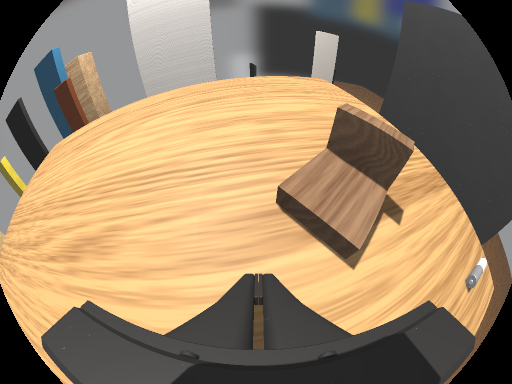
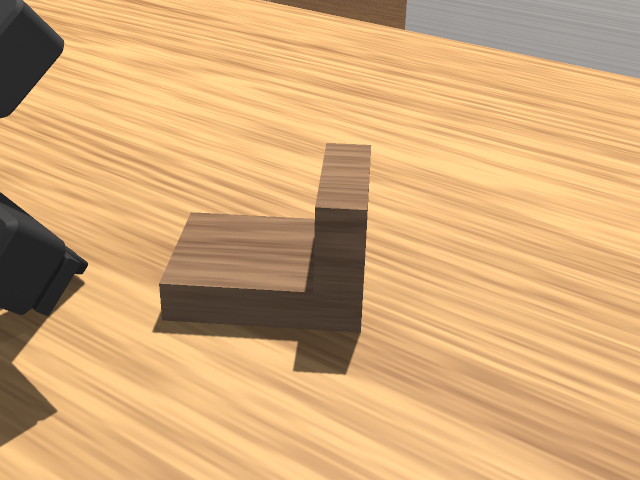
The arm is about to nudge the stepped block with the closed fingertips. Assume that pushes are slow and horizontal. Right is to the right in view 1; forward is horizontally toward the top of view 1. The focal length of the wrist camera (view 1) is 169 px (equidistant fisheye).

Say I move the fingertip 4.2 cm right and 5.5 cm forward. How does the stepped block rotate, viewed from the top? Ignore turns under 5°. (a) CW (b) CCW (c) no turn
a

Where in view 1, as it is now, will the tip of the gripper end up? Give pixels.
(317, 191)

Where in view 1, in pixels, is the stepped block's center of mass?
(352, 172)

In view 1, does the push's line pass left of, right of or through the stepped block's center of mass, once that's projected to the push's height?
Left of it

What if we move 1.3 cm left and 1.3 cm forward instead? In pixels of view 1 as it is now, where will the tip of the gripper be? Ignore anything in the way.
(234, 254)
